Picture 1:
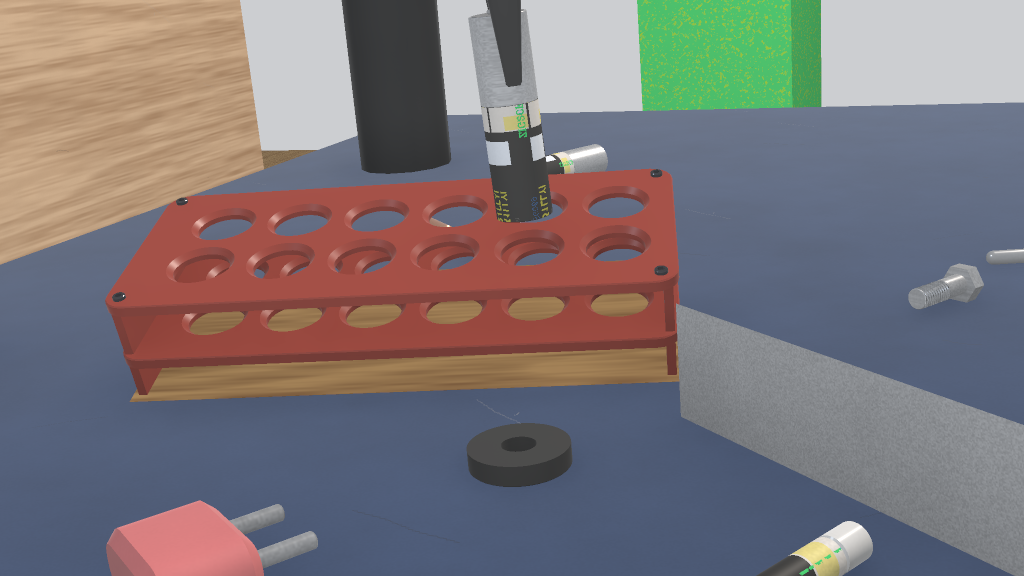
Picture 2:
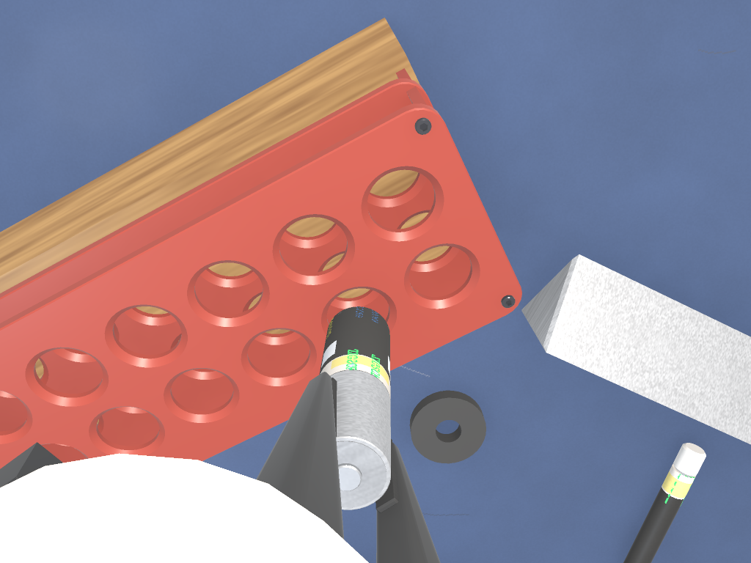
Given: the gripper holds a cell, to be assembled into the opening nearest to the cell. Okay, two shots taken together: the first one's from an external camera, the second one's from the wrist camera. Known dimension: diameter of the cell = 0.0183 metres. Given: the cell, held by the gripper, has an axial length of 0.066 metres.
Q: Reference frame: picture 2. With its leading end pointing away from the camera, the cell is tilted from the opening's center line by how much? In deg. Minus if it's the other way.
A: 13
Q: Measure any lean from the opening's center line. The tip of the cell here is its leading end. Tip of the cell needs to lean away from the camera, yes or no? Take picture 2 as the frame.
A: No
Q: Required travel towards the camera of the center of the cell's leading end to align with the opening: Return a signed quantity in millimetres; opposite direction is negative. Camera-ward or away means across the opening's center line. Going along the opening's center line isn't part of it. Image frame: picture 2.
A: -2
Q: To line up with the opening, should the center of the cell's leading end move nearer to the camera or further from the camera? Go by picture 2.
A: Further
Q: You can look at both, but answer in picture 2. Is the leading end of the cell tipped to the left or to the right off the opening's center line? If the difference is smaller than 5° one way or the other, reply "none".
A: Right
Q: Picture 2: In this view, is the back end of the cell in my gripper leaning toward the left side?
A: Yes
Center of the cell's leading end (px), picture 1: (525, 215)
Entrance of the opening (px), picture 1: (529, 247)
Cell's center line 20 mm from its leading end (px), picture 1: (516, 155)
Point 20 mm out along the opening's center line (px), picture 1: (523, 193)
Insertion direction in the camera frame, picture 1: [0.11, 0.84, 0.53]
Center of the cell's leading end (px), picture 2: (358, 334)
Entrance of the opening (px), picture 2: (359, 318)
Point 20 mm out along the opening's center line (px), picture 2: (368, 360)
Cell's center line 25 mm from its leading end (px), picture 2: (354, 377)
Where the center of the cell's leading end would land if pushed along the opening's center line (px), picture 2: (354, 313)
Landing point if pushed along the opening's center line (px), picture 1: (528, 243)
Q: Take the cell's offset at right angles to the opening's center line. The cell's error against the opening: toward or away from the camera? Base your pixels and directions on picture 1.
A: Away
